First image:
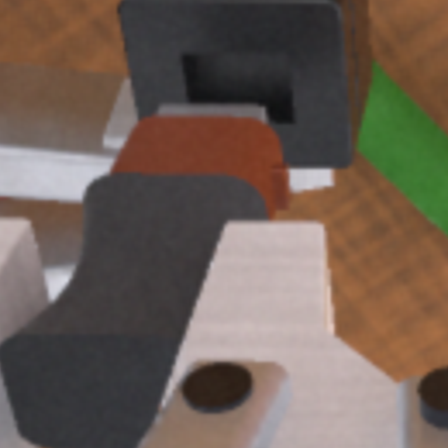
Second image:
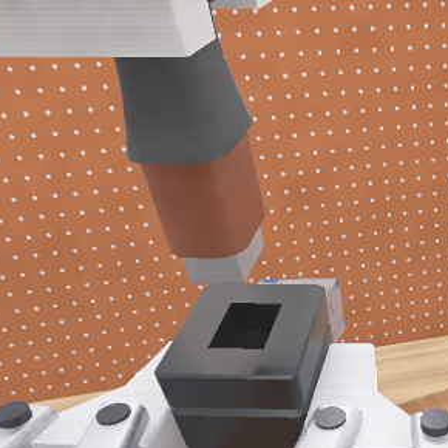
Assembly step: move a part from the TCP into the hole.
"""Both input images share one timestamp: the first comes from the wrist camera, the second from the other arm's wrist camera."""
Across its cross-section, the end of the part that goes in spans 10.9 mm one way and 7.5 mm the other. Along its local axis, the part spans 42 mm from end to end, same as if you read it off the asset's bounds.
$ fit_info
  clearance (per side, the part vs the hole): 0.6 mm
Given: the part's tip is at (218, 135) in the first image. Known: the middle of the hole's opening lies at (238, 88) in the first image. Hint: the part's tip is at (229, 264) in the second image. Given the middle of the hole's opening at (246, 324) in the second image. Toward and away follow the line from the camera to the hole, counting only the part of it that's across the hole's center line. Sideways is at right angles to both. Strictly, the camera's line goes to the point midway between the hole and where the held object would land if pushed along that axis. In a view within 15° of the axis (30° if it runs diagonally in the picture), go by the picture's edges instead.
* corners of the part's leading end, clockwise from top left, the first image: (164, 104), (263, 106), (270, 165), (175, 164)
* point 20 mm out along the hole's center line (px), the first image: (199, 179)
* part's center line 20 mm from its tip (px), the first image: (173, 240)
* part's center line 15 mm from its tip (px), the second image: (201, 162)
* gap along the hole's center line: 10.9 mm
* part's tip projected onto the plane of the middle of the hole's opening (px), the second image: (246, 324)
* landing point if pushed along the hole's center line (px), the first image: (238, 88)
